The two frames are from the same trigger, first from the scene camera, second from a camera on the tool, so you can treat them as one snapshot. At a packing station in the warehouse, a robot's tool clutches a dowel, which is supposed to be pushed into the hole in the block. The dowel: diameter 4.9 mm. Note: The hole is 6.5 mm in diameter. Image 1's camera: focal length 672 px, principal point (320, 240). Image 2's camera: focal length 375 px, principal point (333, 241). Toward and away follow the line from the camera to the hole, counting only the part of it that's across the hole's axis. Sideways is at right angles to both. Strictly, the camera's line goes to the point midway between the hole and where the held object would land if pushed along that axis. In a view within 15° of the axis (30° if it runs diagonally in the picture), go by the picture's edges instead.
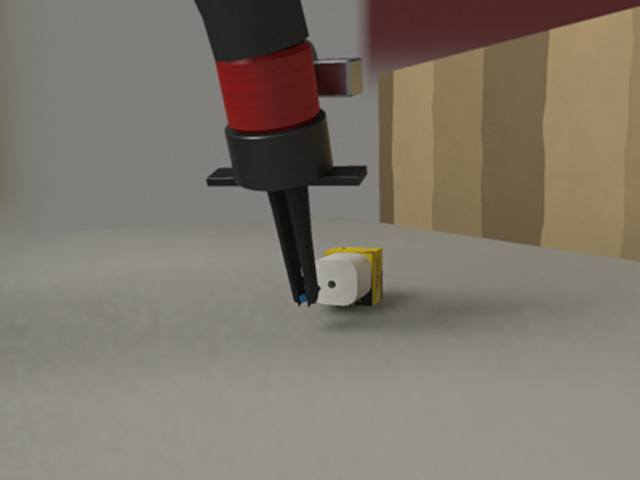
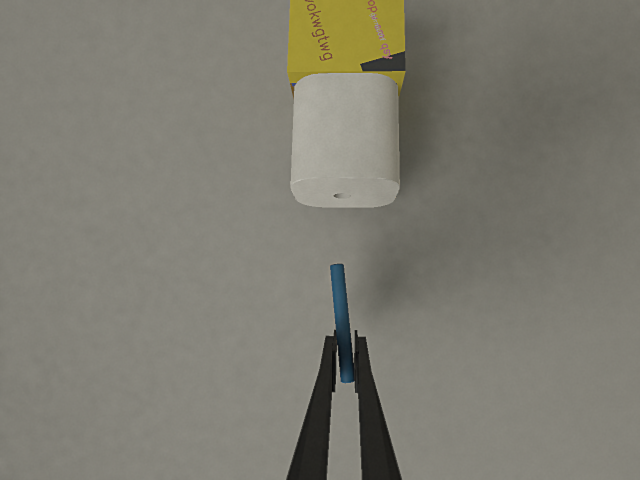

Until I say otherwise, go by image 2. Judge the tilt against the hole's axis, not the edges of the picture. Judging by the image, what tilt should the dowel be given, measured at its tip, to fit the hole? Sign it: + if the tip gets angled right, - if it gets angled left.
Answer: 6°
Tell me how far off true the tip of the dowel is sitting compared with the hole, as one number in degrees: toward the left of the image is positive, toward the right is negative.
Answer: 6°
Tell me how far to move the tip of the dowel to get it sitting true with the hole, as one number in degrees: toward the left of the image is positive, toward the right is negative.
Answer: -6°
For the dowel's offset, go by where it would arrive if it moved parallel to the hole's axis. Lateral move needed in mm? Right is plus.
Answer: 1.7 mm
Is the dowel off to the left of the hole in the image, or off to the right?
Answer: It's off to the left.
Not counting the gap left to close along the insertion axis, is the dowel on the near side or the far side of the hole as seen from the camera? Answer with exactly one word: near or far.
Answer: near
